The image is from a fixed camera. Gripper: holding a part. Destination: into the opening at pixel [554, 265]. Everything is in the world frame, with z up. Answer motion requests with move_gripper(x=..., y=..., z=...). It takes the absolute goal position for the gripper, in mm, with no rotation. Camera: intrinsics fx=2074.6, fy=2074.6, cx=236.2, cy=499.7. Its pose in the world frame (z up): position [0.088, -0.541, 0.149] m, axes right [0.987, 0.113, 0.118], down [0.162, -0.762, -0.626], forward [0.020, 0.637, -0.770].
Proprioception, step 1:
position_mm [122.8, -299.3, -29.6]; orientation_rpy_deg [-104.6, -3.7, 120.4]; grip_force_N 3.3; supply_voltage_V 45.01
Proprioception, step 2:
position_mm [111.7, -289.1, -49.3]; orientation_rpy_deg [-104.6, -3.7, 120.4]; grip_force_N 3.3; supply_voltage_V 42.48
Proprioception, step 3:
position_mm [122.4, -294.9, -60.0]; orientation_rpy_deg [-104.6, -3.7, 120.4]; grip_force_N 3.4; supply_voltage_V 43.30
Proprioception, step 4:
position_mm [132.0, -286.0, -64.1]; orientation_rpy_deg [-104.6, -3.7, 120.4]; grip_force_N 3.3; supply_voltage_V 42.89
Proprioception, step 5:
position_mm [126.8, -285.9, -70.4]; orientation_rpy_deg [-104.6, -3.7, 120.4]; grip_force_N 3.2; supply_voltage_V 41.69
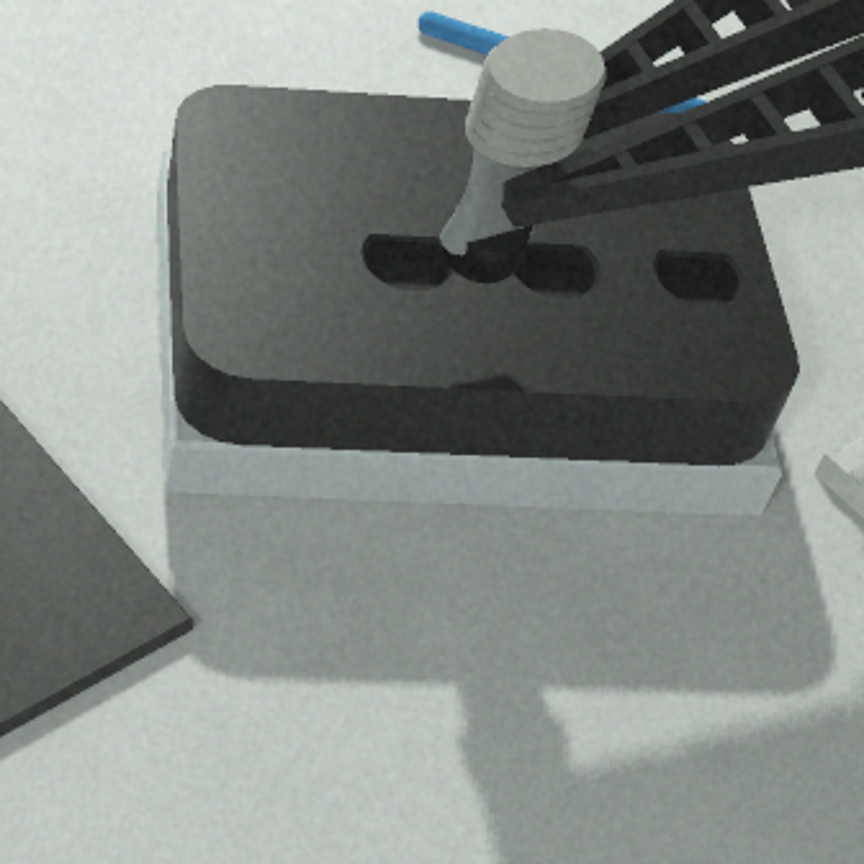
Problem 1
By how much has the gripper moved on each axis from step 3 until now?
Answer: [4.4, 9.0, -10.4]
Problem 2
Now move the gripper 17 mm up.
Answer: move_gripper(x=126.8, y=-285.9, z=-53.4)
